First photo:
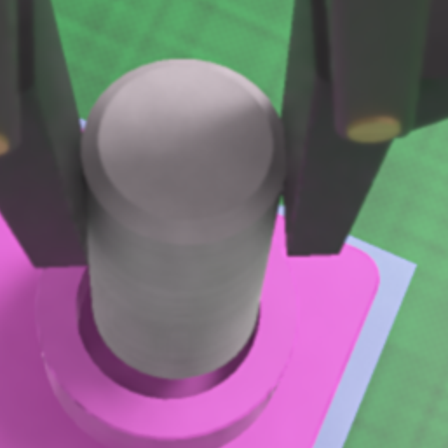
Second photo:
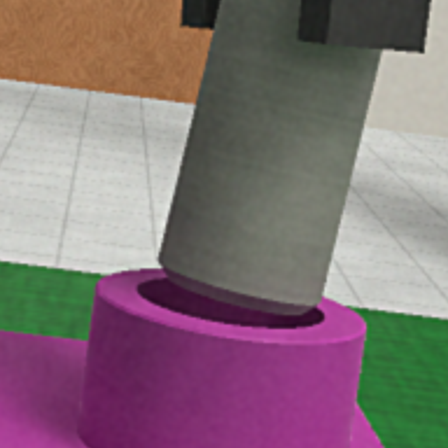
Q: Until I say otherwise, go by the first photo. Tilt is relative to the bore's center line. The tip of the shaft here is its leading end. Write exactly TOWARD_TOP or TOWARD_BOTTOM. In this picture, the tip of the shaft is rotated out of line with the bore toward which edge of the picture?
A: TOWARD_BOTTOM

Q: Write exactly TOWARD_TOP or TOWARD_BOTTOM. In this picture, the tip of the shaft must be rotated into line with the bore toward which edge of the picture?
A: TOWARD_TOP

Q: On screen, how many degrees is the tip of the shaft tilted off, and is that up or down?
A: 7°, down

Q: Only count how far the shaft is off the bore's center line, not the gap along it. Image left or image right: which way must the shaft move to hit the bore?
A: Image left

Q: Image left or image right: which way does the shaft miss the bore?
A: Image right

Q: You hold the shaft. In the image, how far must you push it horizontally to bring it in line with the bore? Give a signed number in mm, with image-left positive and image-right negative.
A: +0.9 mm
